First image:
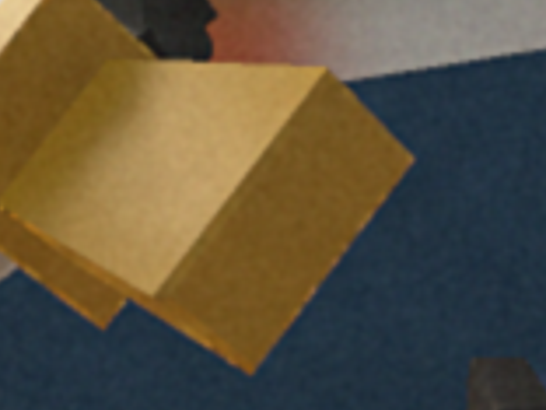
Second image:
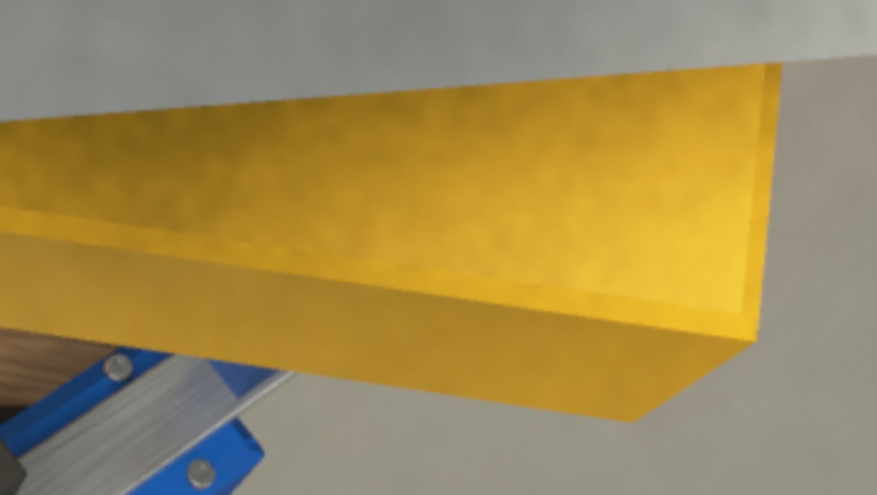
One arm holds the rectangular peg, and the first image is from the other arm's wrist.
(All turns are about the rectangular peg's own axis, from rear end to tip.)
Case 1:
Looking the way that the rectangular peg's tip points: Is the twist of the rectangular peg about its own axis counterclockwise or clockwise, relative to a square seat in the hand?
Clockwise

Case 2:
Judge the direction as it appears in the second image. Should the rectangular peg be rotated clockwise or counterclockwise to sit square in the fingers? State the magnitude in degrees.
Counterclockwise, 12 degrees

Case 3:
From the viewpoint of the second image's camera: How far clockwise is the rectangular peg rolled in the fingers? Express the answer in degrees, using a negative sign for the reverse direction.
12

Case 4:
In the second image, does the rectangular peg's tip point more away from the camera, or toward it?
Away
